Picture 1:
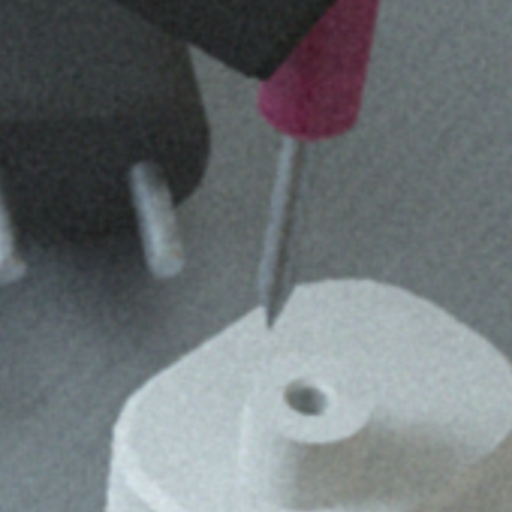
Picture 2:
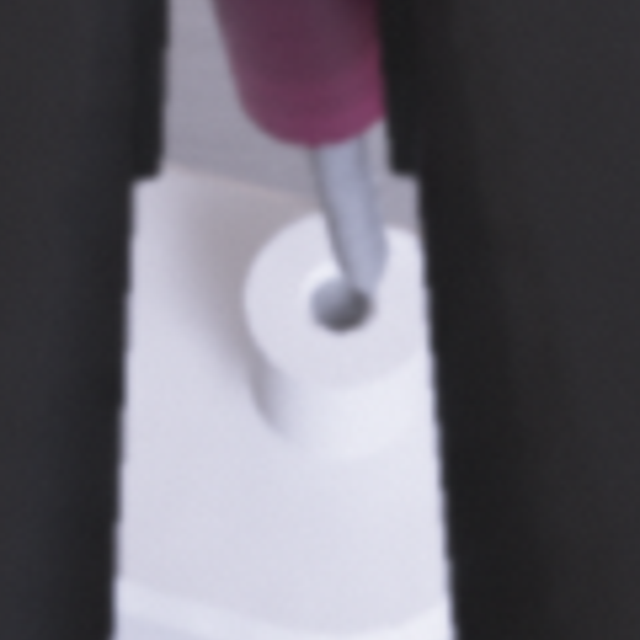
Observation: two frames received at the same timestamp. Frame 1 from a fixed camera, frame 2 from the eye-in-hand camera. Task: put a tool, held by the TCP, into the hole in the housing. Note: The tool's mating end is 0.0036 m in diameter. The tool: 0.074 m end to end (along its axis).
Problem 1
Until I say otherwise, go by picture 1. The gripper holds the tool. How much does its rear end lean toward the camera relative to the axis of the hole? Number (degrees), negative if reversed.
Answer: -7

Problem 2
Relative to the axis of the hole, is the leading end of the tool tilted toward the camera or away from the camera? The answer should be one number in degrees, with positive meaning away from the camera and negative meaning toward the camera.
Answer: -7
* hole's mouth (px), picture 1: (309, 396)
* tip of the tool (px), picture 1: (269, 328)
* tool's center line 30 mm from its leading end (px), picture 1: (313, 75)
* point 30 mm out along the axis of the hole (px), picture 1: (342, 174)
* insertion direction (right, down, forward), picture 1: [0.04, 0.73, 0.68]
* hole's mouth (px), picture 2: (339, 298)
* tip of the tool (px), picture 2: (371, 295)
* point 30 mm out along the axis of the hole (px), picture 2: (344, 45)
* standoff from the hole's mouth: 8.8 mm
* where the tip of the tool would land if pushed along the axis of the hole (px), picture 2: (369, 362)
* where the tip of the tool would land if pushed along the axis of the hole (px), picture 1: (260, 391)
